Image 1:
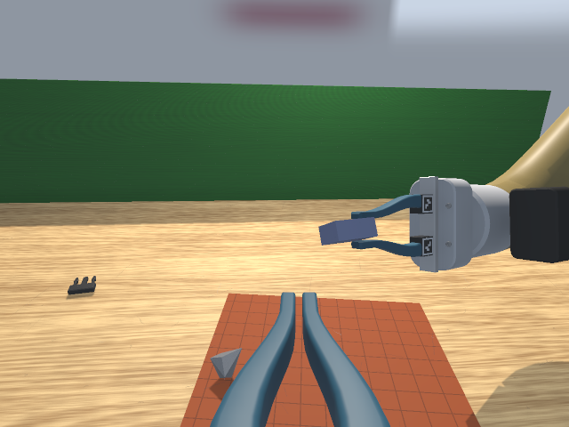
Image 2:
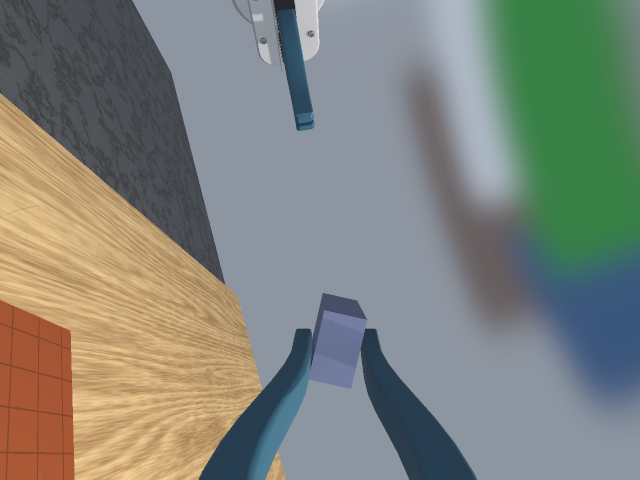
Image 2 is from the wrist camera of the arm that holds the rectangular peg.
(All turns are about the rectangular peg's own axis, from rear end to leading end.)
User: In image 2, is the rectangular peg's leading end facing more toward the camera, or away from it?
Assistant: Away
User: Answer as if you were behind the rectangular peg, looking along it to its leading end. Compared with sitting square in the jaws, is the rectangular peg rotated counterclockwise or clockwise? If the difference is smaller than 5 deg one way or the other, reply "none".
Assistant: Clockwise
